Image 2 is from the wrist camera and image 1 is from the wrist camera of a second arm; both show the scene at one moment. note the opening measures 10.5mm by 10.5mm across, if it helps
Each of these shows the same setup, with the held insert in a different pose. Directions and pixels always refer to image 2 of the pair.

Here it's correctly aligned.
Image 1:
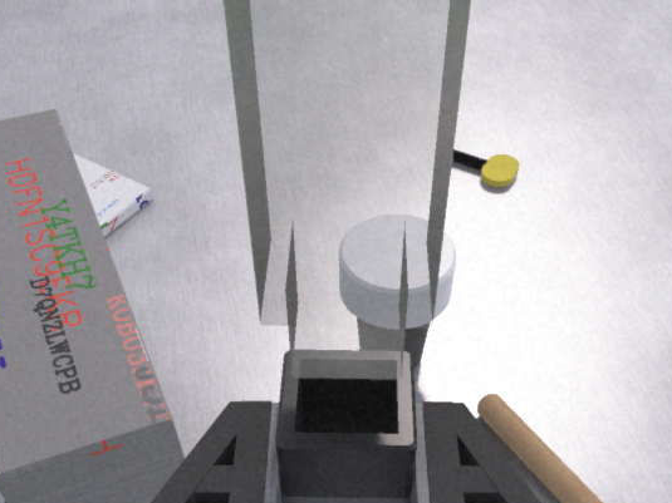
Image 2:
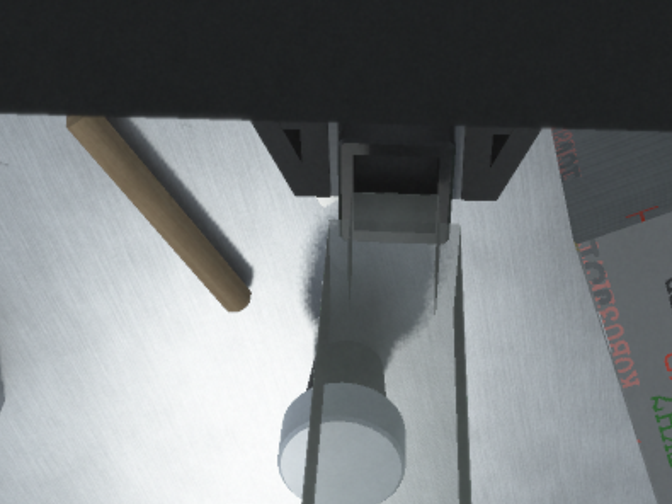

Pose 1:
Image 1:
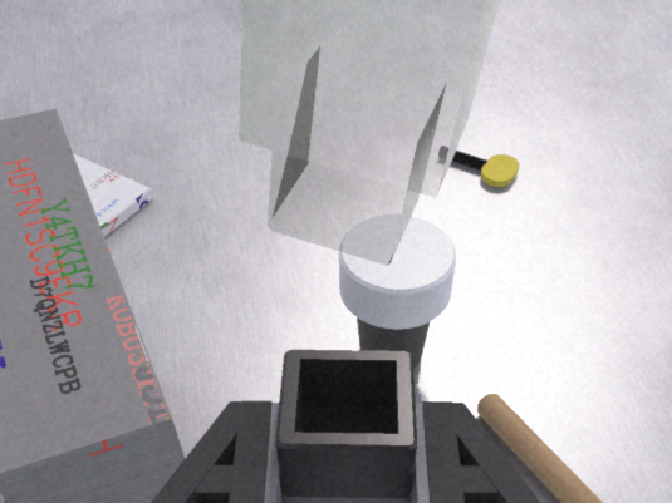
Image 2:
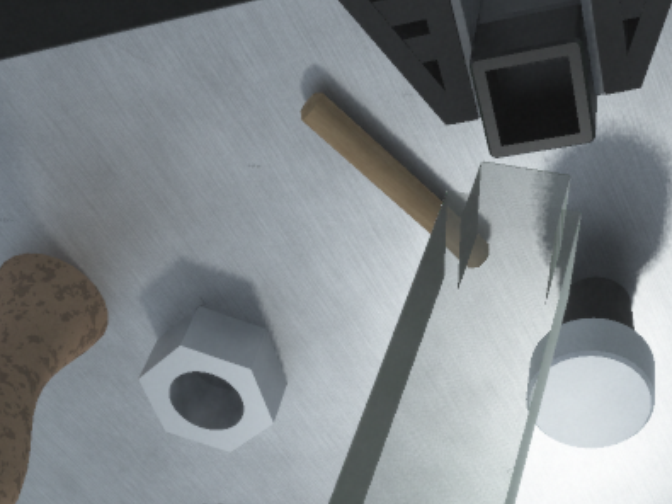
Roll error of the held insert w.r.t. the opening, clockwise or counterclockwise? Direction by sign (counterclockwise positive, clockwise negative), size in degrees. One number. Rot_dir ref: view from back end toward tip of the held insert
-15
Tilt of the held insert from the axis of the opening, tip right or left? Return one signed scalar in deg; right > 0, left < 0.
7
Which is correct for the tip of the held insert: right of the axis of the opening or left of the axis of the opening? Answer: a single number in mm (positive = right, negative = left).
0
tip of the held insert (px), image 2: x=522, y=204
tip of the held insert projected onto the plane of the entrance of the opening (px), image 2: x=534, y=101
